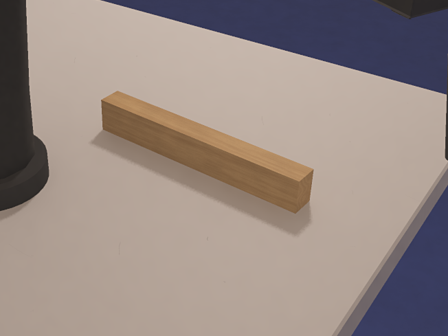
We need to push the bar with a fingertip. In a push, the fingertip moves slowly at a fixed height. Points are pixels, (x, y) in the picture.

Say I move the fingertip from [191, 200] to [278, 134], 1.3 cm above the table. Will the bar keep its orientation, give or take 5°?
No
